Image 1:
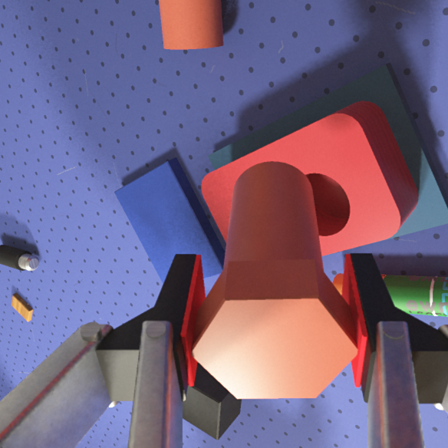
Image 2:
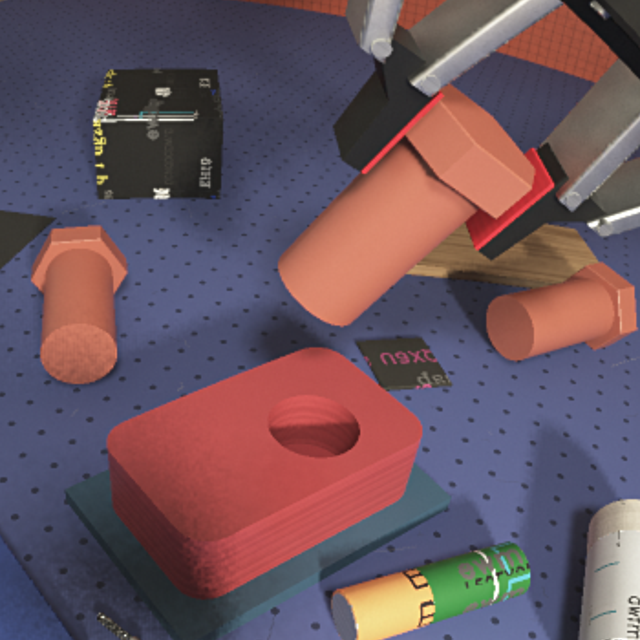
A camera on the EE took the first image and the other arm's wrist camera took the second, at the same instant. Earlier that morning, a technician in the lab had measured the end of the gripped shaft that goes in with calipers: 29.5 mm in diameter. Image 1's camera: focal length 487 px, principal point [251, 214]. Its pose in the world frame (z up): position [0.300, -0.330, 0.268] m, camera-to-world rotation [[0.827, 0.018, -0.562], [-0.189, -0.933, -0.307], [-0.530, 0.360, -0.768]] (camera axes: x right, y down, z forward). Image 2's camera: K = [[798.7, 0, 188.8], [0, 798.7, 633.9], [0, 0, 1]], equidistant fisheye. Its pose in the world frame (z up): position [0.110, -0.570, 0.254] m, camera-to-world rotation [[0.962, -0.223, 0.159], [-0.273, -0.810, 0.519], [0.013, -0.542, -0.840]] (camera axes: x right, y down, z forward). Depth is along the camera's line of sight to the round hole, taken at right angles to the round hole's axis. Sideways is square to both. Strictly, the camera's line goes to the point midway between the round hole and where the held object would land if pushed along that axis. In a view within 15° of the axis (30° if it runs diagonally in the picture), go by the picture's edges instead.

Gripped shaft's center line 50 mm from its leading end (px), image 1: [273, 290]
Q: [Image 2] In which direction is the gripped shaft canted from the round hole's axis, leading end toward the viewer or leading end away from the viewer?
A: Away
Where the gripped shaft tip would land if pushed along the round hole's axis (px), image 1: [319, 165]
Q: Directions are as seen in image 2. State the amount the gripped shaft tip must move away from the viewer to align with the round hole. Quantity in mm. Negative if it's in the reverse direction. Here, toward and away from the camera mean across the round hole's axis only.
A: -17.7
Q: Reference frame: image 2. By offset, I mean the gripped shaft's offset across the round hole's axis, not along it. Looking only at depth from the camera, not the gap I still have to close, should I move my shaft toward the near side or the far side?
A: Toward the near side.
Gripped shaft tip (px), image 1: [272, 196]
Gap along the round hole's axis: 40.7 mm
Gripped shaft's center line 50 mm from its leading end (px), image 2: [429, 180]
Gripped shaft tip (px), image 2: [317, 287]
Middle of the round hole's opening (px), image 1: [318, 205]
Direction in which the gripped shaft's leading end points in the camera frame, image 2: [-0.52, 0.35, 0.78]
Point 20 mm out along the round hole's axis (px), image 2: [322, 377]
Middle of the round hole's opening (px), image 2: [314, 425]
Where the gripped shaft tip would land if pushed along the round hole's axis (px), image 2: [303, 388]
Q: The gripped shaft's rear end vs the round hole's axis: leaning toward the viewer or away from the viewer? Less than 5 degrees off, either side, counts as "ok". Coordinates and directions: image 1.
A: Toward
